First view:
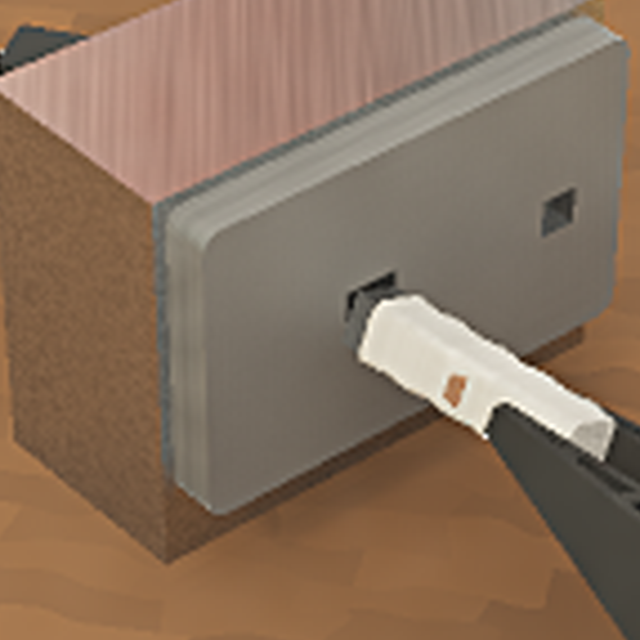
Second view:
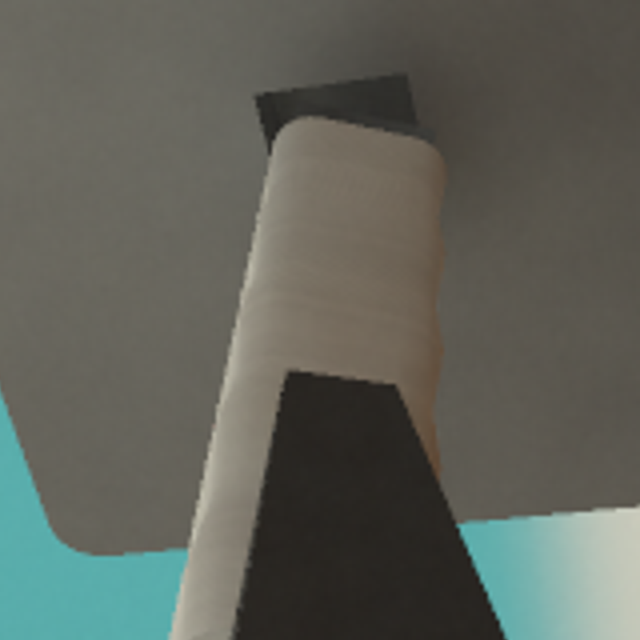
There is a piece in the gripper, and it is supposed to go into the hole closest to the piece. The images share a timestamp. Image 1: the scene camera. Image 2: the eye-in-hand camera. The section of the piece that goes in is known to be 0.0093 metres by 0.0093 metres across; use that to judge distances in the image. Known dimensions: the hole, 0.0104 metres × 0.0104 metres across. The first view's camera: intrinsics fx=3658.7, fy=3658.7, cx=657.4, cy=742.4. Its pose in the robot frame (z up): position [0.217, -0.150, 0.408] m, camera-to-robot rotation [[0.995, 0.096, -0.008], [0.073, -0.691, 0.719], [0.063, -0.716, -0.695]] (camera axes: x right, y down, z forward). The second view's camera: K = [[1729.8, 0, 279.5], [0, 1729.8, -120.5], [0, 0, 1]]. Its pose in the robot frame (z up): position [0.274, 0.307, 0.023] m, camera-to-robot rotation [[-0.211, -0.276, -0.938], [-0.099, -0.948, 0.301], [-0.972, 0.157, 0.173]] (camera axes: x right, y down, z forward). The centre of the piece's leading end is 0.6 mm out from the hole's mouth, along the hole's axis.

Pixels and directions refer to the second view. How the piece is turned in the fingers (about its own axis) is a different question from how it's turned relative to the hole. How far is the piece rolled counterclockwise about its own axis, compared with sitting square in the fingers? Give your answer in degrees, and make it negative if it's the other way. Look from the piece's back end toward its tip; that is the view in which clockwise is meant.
0
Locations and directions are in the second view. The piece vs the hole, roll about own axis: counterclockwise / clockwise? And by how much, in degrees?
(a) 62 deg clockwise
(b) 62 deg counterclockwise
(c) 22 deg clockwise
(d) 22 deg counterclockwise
c
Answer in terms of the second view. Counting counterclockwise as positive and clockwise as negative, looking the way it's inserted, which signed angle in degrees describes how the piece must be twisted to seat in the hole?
22°
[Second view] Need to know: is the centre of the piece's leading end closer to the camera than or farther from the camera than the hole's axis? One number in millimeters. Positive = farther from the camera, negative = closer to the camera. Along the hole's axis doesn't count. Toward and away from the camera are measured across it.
1.4
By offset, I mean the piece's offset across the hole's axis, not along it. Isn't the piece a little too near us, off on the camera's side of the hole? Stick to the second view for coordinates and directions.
No
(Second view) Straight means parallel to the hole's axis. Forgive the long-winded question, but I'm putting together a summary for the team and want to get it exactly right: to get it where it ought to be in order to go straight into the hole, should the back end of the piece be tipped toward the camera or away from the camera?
Away
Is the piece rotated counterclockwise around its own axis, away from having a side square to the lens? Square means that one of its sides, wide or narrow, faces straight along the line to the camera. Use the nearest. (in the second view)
no
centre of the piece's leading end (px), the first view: (367,314)
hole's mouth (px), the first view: (371,307)
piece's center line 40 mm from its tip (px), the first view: (548,427)
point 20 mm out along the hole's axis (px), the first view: (452,366)
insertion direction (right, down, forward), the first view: [-0.69, -0.53, 0.49]
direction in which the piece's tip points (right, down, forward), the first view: [-0.75, -0.50, 0.43]
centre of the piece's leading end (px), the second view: (352,171)
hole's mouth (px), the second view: (345,148)
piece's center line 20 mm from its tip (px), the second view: (331,350)
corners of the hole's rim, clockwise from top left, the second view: (253,94), (406,73), (435,201), (286,220)
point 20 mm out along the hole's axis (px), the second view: (325,348)
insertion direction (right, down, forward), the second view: [0.09, -0.43, 0.90]
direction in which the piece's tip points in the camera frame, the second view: [0.10, -0.35, 0.93]
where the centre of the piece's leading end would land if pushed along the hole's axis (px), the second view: (353,166)
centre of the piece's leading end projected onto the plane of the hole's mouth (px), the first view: (364,312)
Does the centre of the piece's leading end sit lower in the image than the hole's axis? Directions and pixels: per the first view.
yes
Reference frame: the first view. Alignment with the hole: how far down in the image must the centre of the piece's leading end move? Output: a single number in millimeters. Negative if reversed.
-1.3
